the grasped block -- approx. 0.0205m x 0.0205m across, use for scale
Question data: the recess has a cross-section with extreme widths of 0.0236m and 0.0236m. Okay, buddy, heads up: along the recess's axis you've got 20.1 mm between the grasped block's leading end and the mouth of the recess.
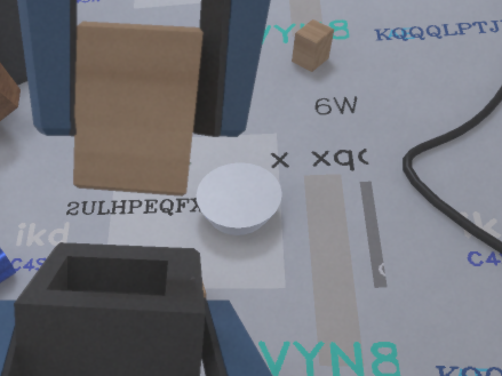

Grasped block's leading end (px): (134, 183)
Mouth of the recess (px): (111, 274)
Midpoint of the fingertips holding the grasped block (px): (139, 134)
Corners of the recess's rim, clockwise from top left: (67, 256), (168, 260), (165, 295), (46, 289)
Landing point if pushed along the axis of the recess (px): (131, 280)
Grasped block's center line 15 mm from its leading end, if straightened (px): (136, 101)
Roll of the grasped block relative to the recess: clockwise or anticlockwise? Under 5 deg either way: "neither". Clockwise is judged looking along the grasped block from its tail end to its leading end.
neither
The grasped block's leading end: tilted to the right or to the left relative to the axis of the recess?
Left
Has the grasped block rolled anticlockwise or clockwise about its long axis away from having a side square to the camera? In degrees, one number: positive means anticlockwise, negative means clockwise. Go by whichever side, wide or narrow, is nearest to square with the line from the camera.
-4.6
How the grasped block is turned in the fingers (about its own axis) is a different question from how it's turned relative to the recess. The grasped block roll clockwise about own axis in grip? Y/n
Yes
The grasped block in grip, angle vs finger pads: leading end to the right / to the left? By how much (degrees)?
1.2 deg left
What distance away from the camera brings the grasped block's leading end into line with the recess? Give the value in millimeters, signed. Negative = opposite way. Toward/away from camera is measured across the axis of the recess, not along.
4.0
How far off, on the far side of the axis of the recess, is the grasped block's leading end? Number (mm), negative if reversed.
-4.0
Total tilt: 2.2 deg
